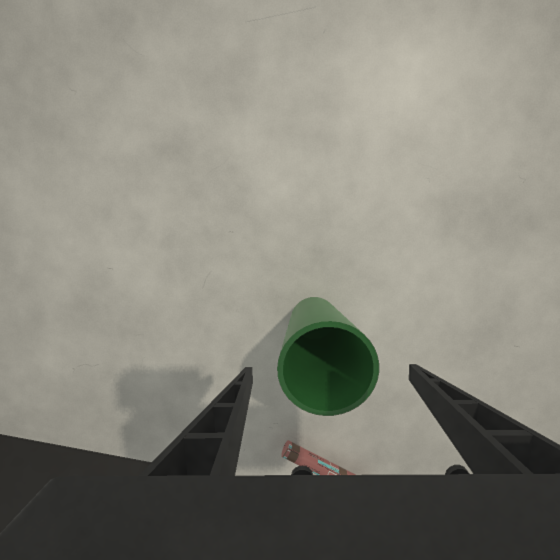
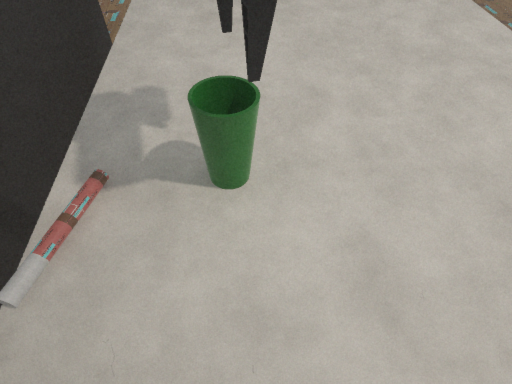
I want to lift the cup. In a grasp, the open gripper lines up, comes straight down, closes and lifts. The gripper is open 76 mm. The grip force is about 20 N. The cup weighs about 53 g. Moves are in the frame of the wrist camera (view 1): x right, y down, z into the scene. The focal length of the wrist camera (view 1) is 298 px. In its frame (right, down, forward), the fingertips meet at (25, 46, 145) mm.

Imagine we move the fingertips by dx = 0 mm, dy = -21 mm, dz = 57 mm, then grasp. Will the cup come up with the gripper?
No.

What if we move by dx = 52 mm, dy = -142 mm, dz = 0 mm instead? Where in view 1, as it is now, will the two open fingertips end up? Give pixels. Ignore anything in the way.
(359, 85) and (517, 78)

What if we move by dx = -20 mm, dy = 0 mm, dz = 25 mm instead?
(221, 360) and (354, 358)

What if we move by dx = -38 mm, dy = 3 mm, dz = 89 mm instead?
(214, 342) and (310, 340)

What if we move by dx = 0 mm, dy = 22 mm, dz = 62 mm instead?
(260, 378) and (370, 376)
